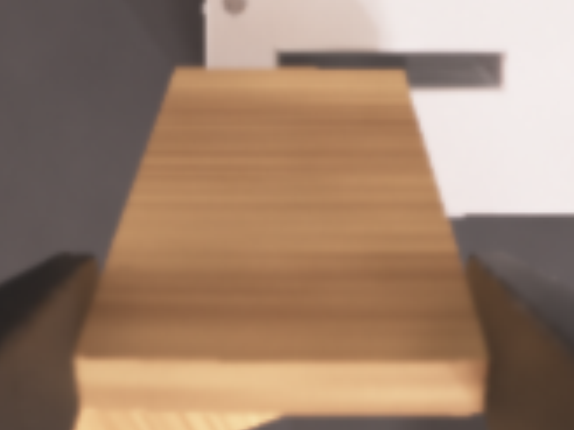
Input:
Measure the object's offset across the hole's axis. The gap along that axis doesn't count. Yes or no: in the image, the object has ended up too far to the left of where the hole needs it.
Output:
Yes

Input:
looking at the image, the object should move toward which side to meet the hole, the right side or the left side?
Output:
the right side

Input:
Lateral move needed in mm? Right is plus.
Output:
19.5 mm

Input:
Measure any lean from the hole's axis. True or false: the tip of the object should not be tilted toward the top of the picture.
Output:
True

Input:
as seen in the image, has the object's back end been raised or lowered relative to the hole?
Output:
it's been lowered.

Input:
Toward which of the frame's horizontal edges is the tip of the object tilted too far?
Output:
Toward the top edge

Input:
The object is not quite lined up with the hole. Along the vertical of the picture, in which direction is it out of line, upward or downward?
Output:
Downward

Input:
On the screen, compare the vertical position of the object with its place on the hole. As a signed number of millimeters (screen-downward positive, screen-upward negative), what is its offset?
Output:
+2.2 mm

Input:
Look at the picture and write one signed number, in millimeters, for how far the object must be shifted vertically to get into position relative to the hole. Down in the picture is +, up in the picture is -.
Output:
-2.2 mm
